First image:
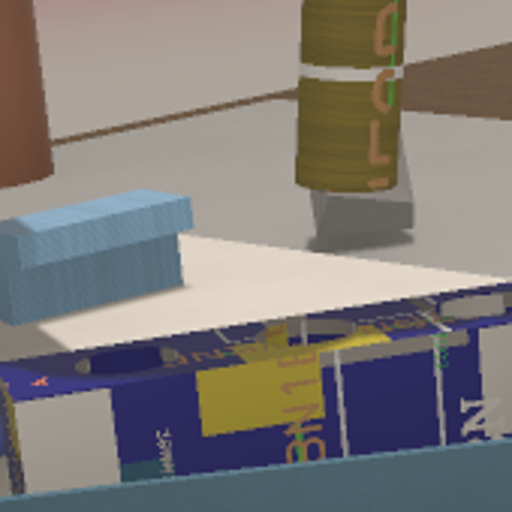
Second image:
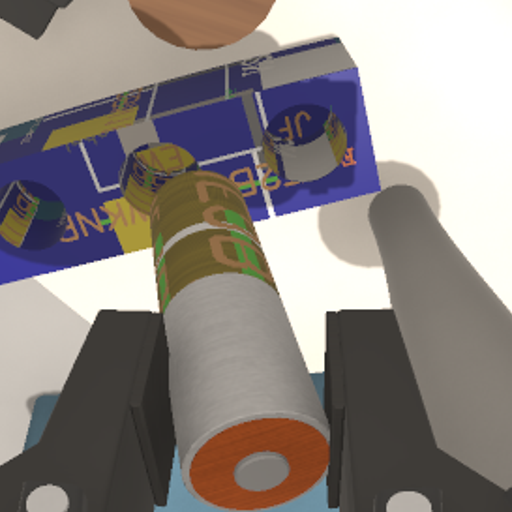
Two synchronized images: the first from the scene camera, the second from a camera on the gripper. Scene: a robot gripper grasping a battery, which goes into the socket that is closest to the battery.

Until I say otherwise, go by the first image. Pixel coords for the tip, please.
(345, 185)

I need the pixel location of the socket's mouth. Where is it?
(306, 332)

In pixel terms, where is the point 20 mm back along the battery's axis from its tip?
(350, 85)

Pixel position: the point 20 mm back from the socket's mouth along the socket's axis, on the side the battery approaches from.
(297, 236)

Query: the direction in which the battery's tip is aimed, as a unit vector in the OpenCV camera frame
[-0.01, 0.93, 0.36]

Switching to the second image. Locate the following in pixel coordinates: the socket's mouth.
(160, 180)

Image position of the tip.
(197, 213)

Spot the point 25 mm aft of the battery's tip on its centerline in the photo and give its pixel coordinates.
(212, 278)

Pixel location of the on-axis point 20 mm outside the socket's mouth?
(154, 220)

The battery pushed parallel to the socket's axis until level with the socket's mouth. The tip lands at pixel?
(200, 157)

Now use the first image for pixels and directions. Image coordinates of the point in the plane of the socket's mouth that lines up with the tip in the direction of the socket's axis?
(357, 320)

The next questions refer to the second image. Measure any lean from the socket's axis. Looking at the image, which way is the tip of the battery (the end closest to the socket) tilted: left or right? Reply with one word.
left

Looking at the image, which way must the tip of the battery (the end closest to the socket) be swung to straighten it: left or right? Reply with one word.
right

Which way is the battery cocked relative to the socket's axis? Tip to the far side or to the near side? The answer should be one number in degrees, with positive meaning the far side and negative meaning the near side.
2

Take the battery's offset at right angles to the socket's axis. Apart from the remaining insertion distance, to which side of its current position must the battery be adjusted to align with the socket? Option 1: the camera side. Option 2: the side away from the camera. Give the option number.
2

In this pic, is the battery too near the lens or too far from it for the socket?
Too near
